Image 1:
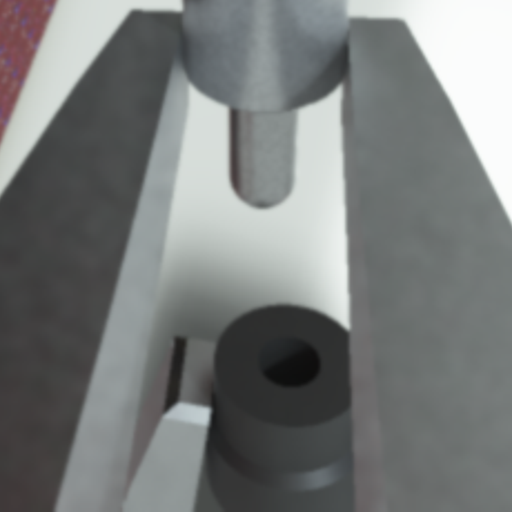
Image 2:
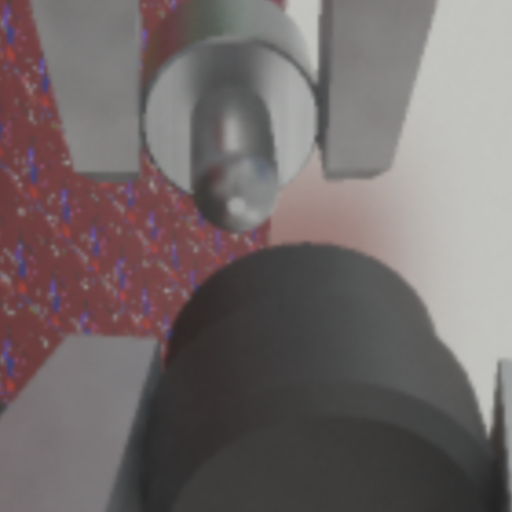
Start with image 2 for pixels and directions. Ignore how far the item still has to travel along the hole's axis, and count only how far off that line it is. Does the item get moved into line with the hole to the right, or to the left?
right
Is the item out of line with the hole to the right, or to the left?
left
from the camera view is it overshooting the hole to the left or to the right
to the left
